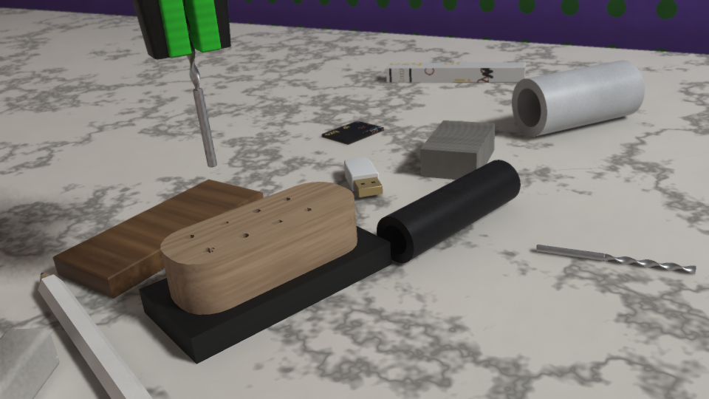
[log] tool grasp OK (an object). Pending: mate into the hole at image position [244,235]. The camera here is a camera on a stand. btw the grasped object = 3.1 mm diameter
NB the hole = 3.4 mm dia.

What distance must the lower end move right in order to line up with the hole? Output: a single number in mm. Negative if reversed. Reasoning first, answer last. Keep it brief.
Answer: Lower end at [212, 166], hole at [244, 235]
Gap along the axis ≈ 27.9 mm
Pushed straight in, it lands at [225, 240]
Its miss has a component of 18.9 px left
Scale that way ≈ 2.91 px/mm
Offset = 18.9 / 2.91 = 6.5 mm
Answer: +6.5

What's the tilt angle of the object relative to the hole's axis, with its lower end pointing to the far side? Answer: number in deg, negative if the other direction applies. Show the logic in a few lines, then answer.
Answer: If it were straight, the object would be seen about 69° from end-on
It's seen about 72° from end-on
Its rear end leans 72 - 69 = 3° to the far side, so its lower end points to the near side
Answer: -3

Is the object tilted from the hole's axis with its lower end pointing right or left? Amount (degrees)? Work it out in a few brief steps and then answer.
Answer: Lower end at [212, 166]
30 mm back along its center line: [194, 75]
If it were straight, that would be at [197, 76]
The difference has a component of 2.1 px left
At about 3.28 px/mm, that's 2.1 / 3.28 = 0.6 mm
Its rear end leans asin(0.6 / 30) = 1° that way, so its lower end points right
Answer: Right, 1 degree
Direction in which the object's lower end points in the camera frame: [0.10, 0.92, 0.38]
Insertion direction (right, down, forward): [0.07, 0.90, 0.42]
